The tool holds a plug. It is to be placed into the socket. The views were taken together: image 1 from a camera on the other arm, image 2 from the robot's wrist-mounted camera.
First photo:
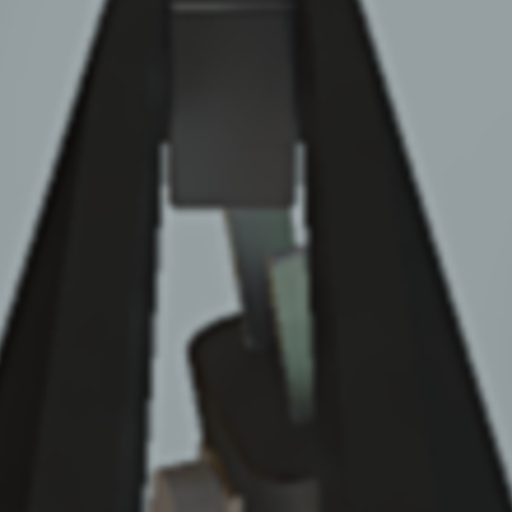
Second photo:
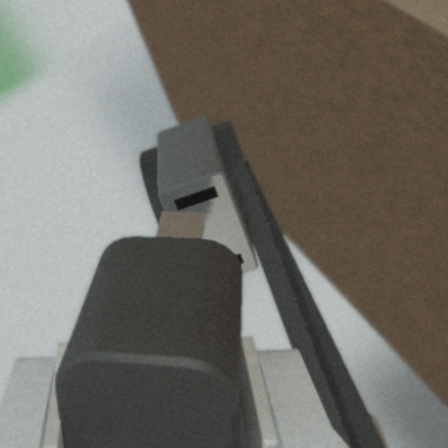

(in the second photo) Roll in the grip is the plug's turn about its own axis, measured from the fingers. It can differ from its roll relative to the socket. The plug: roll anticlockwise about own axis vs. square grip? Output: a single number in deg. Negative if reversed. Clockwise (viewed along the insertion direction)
0

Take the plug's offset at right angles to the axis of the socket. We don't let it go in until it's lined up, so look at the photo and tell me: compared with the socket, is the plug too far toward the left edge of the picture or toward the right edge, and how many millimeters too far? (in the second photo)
Toward the left edge, 4.2 mm

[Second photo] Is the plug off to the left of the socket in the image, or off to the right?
It's off to the left.

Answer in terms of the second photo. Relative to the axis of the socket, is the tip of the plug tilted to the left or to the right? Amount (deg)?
Right, 8°

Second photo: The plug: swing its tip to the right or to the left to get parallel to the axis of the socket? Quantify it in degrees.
Left, 8°

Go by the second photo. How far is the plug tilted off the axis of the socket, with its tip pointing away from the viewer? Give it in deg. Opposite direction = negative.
-1

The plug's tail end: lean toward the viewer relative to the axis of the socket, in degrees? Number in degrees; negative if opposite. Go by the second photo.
-1

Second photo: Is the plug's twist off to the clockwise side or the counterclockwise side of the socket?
clockwise

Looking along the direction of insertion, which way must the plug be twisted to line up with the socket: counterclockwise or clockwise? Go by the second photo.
counterclockwise
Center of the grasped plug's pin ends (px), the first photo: (276,214)
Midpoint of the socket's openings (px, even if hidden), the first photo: (232,158)
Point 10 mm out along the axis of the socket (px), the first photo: (232,256)
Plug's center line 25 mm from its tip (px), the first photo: (312,440)
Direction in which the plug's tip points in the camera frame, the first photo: [-0.14, -0.94, -0.31]
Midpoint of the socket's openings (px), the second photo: (209,232)
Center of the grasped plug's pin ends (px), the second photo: (184,252)
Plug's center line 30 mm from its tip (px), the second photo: (159,394)
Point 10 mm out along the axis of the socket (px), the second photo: (215,264)
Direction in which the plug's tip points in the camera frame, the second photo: [0.18, -0.43, 0.89]
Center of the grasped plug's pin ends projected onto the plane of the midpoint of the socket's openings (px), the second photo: (182,231)
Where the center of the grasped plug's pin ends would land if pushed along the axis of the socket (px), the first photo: (276,149)

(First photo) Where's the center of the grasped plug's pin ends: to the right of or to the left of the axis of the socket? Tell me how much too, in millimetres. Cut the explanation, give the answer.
Right, 3.9 mm

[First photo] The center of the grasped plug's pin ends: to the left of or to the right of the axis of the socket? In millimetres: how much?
Right, 3.9 mm
